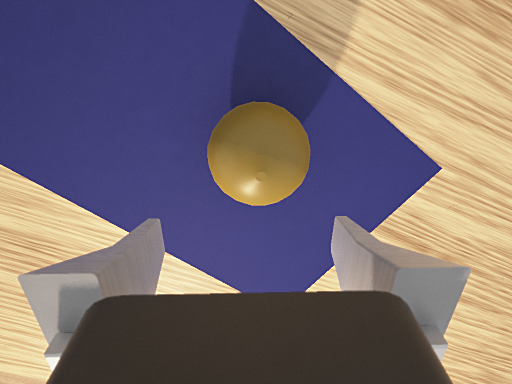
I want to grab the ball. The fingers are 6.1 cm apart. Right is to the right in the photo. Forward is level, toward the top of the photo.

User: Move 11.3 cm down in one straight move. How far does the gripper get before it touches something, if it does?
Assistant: About 8.1 cm

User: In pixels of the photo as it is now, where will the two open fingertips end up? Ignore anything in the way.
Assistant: (201, 134) and (292, 134)

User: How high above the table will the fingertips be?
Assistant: 2.4 cm
